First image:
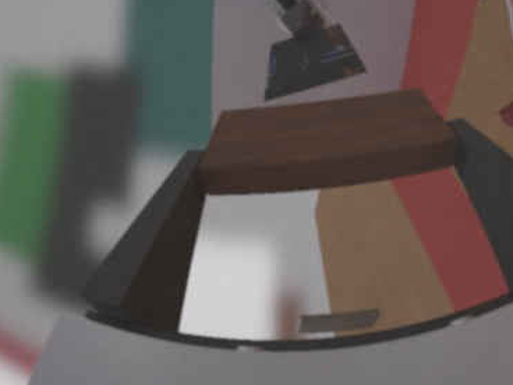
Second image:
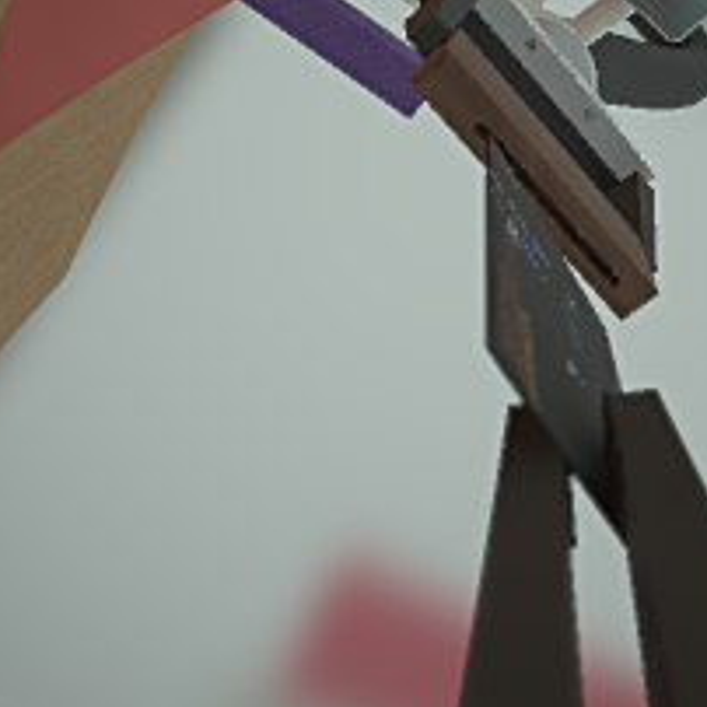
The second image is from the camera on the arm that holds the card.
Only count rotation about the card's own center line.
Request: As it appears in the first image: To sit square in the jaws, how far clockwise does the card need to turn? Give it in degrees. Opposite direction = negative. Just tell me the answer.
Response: -23.1
